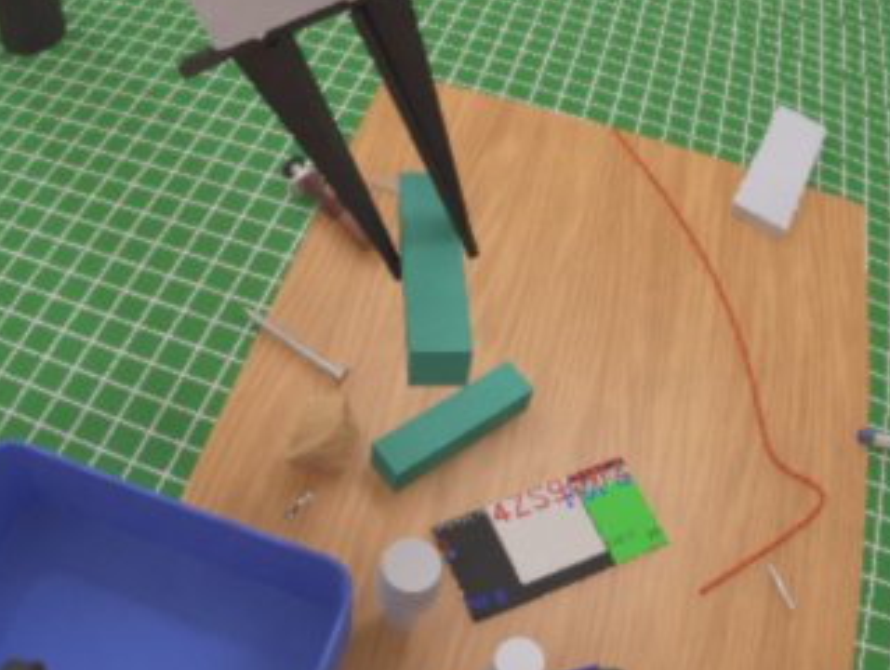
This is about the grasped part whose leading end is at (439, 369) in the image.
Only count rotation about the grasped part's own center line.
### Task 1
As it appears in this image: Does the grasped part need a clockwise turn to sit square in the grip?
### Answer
no

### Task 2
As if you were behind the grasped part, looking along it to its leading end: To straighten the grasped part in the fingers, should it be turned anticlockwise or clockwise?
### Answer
clockwise

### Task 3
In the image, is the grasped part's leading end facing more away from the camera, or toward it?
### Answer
toward

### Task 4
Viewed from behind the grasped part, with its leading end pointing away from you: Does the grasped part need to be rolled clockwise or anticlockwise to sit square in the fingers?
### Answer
clockwise
